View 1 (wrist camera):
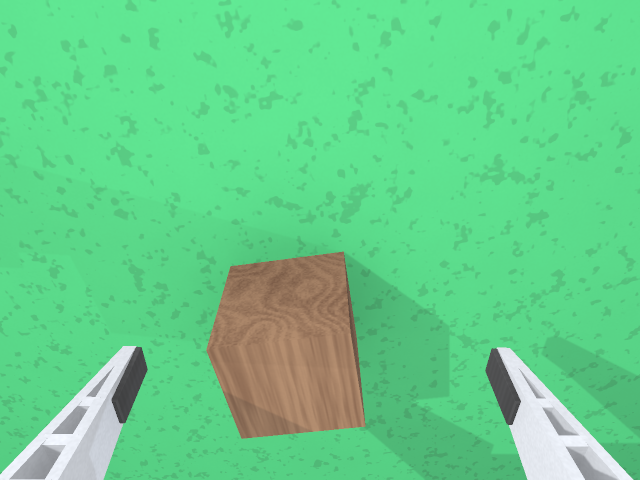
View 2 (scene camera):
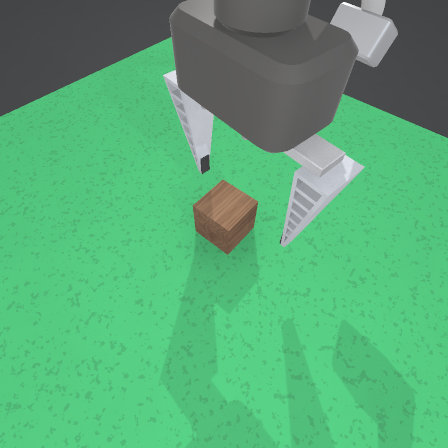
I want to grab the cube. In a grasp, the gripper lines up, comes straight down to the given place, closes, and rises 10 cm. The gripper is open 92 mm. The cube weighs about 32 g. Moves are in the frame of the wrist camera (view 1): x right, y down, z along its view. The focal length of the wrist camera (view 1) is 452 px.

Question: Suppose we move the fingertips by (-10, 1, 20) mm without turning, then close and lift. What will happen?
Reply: It's held firmly, and lifts cleanly.
